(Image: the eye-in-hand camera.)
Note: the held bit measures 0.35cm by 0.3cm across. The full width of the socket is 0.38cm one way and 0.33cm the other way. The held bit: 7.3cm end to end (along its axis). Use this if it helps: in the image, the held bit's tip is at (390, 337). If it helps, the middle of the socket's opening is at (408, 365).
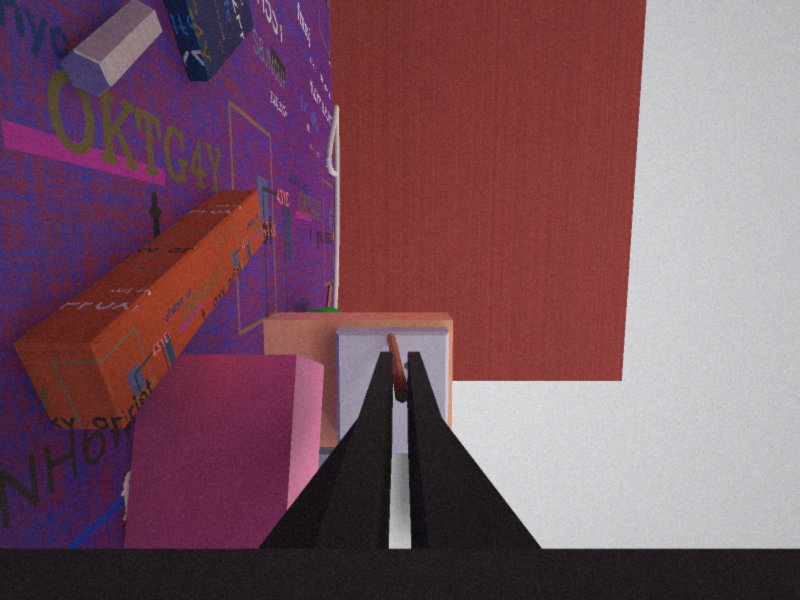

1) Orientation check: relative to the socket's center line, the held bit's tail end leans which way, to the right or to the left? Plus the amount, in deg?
3 degrees right
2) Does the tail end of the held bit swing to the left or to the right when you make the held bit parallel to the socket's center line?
left
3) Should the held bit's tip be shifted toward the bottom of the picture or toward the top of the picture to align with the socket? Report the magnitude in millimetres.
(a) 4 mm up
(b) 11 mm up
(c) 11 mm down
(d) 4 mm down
c
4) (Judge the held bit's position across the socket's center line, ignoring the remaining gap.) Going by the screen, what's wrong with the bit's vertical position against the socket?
It's high
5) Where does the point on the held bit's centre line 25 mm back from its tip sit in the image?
(393, 350)
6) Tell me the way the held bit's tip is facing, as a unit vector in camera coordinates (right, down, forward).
[-0.06, -0.09, 0.99]
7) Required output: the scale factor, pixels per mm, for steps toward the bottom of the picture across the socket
2.6
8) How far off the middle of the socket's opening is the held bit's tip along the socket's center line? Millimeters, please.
Hard to tell when looking along the axis: probably 0 to 6 mm. A side view would help.
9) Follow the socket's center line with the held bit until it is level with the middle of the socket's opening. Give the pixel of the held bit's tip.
(390, 337)
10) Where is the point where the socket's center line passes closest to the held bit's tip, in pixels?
(408, 366)
